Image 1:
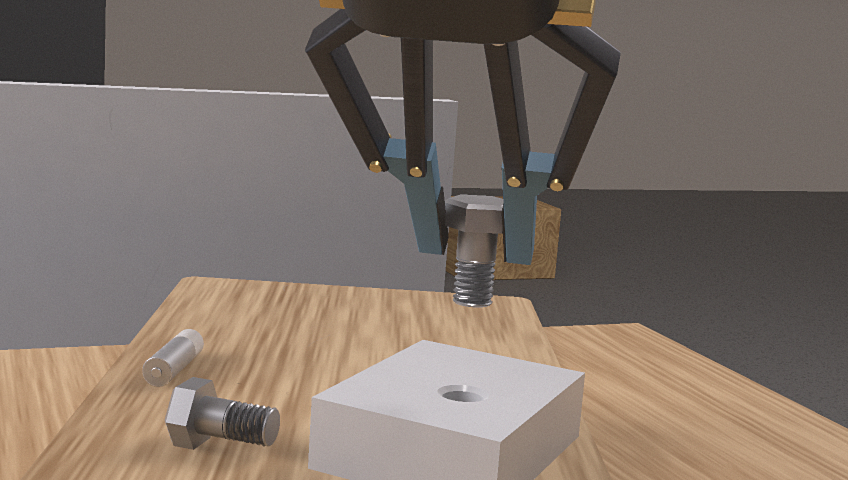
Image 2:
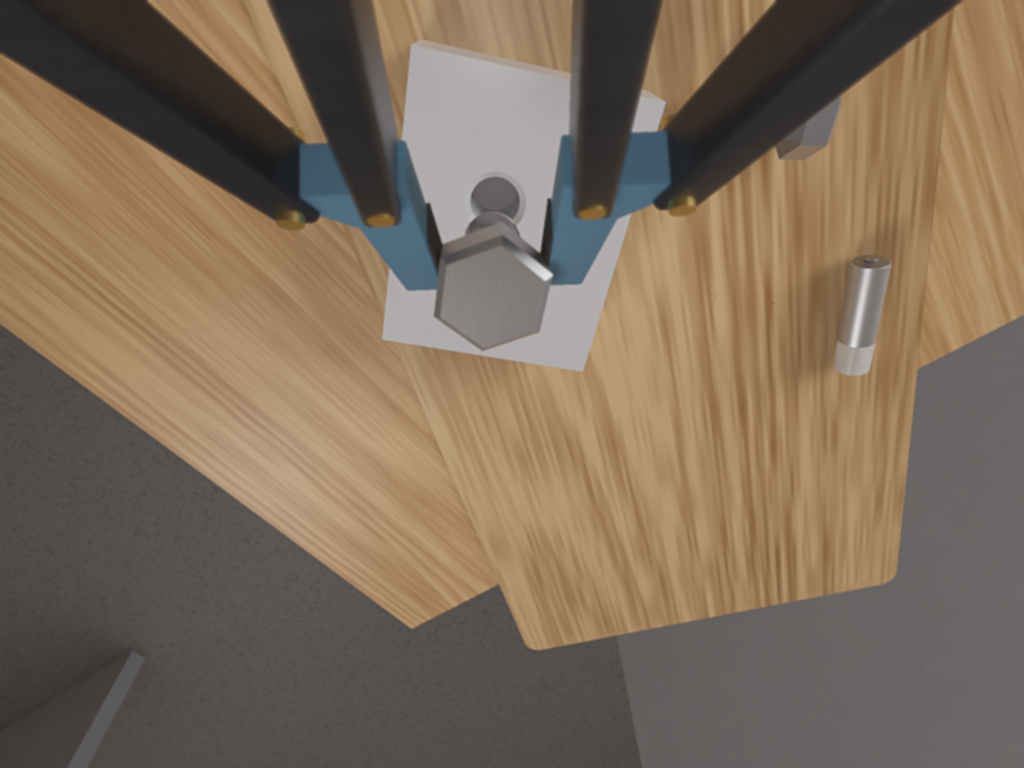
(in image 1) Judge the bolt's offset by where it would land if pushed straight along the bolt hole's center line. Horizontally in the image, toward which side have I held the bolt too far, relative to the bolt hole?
The right.
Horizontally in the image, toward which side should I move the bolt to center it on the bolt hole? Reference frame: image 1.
The left.
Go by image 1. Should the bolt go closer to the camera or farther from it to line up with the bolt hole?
Farther
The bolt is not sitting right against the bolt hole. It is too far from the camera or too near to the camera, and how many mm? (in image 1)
Too near to the camera, by 1.2 mm.
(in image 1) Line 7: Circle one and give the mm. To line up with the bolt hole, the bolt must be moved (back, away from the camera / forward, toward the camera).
Back, away from the camera, 1.2 mm
